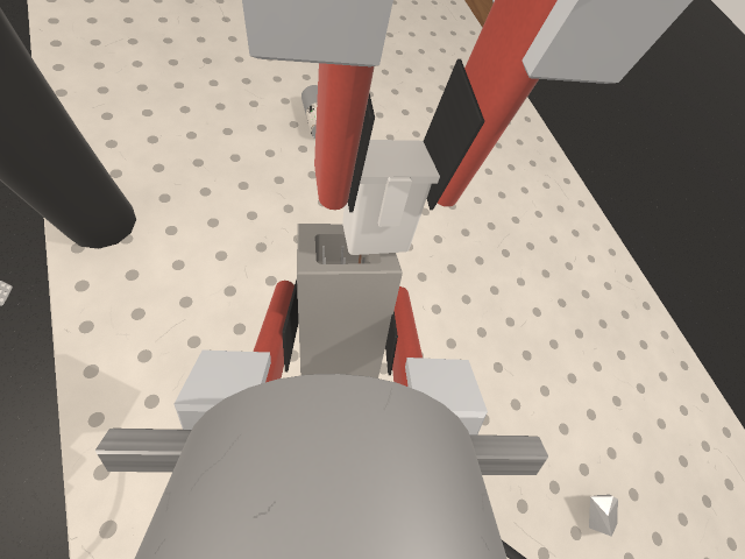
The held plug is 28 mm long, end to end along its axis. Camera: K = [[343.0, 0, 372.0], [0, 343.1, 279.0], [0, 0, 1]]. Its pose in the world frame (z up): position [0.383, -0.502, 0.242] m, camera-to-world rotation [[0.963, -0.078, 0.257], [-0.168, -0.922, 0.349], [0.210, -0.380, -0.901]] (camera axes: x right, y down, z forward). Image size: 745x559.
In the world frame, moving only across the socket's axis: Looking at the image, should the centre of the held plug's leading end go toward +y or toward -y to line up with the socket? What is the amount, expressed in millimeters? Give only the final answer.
-y, 1 mm

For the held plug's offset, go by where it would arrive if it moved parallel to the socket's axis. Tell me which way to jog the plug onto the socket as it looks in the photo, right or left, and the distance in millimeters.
Left, 8 millimeters

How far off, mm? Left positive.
-8 mm

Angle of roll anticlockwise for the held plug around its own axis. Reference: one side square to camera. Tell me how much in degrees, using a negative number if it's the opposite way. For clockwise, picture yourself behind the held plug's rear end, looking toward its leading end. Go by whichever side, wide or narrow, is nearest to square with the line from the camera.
21

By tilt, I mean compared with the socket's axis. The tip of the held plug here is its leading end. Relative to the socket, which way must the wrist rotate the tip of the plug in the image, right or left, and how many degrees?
Right, 2 degrees

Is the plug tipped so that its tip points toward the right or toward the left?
Its tip points toward the left.

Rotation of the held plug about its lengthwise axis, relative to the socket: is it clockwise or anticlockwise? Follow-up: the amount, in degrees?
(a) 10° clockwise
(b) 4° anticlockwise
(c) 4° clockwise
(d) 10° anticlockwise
b

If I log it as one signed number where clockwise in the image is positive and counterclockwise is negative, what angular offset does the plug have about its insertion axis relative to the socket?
-4°

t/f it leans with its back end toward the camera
true

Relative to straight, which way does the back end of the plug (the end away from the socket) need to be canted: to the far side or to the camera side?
Far side

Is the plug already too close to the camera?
No

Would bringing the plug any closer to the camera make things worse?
No

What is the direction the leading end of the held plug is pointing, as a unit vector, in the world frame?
[0.02, -0.25, -0.97]

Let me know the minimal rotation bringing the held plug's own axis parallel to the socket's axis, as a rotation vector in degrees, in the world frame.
[-11, 1, 0]

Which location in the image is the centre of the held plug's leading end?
(375, 236)

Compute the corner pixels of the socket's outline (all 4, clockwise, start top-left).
(314, 234), (374, 234), (382, 263), (316, 264)

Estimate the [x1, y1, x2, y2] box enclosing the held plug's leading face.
[341, 219, 409, 256]

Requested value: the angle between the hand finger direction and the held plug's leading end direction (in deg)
13°

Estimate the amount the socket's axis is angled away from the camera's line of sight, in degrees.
53°

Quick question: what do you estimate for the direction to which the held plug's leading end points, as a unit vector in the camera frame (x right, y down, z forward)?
[-0.14, 0.59, 0.79]

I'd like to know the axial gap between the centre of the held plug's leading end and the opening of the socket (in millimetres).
4 mm

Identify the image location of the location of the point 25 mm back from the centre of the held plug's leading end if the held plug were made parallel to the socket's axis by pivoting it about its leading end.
(386, 157)

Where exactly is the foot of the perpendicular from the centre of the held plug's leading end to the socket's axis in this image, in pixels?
(348, 238)

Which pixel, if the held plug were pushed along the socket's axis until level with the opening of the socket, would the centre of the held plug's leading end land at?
(373, 245)
